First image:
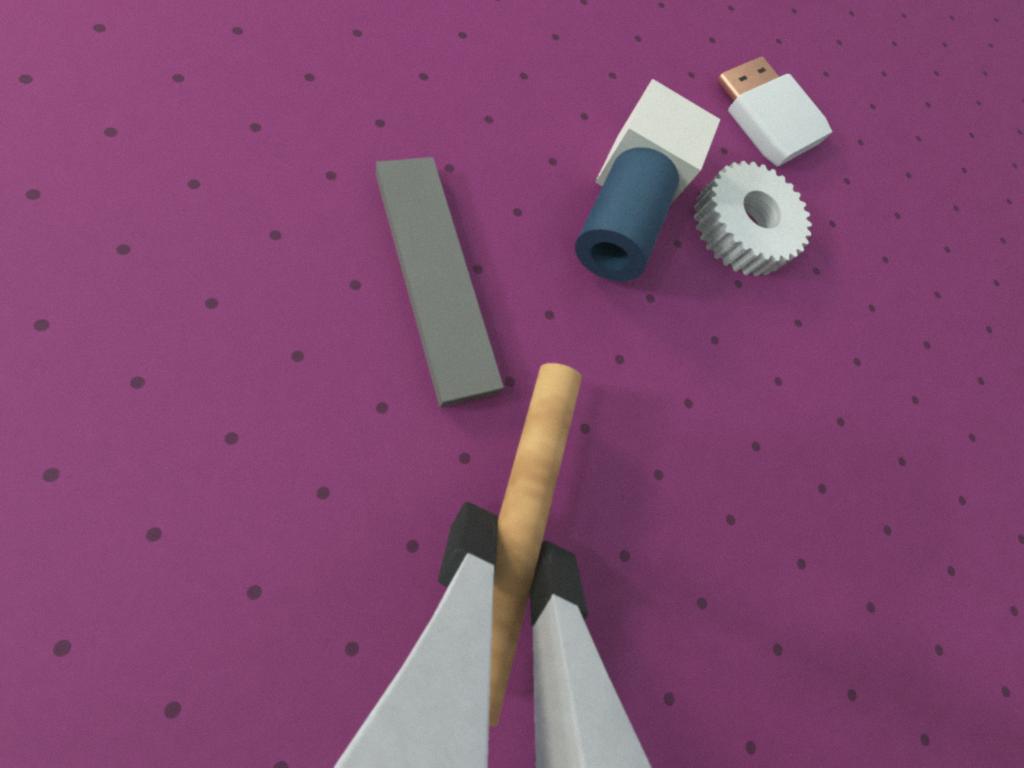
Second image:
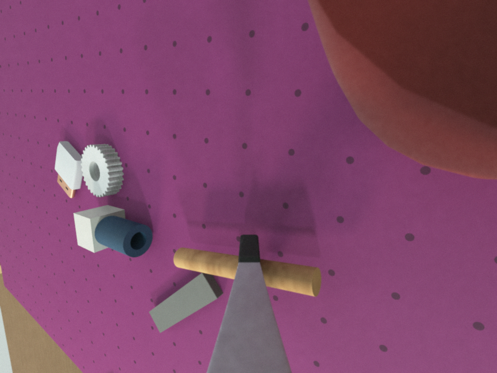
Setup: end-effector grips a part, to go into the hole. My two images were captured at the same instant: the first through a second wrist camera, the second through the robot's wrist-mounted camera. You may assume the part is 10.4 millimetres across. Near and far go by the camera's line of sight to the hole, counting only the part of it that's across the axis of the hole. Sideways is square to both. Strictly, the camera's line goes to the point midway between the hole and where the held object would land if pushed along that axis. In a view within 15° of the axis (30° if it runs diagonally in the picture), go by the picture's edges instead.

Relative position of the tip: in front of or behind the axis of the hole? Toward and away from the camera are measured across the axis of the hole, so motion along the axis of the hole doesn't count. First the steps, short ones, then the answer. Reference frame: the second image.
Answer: The second image: tip at (181, 257), hole at (138, 240)
The first image: tip at (560, 373), hole at (609, 256)
Let g be the gap along the axis, d the offset away from the second image's camera, and s the offset downward in the second image
s ≈ 0.5 mm
In the second image it looks 23.4 mm out along the axis: 0.63 g + 0.78 d = 23.4
In the first image it looks 0.5 mm across the axis (right is positive): -0.73 d - 0.68 s = 0.5
Solving: g = 38.6 mm, d = -1.2 mm
Answer: In front

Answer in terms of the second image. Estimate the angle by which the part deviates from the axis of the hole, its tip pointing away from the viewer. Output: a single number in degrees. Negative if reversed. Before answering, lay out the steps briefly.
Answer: Tip at (181, 257)
50 mm back along its center line: (261, 271)
If it were straight, that would be at (262, 287)
The difference has a component of 4.5 px toward the viewer
At about 0.99 px/mm, that's 4.5 / 0.99 = 4.5 mm
Its back end leans asin(4.5 / 50) = 5° that way, so its tip points away from the viewer
Answer: +5

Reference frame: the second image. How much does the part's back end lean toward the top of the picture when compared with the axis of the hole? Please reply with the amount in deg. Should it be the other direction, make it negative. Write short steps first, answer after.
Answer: Tip at (181, 257)
50 mm back along its center line: (261, 271)
If it were straight, that would be at (262, 287)
The difference has a component of 14.0 px toward the top of the picture
At about 2.47 px/mm, that's 14.0 / 2.47 = 5.7 mm
Its back end leans asin(5.7 / 50) = 7° that way, so its tip points toward the bottom of the picture
Answer: +7

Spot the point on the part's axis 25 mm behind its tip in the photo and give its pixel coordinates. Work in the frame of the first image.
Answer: (535, 471)

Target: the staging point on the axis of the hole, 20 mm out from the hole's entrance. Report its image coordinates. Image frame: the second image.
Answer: (160, 248)

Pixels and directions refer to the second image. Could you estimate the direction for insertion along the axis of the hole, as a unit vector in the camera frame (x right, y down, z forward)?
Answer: [-0.84, -0.10, 0.53]

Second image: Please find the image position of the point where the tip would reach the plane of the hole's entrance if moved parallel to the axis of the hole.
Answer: (136, 241)

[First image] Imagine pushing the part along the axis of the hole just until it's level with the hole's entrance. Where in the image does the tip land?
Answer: (612, 254)
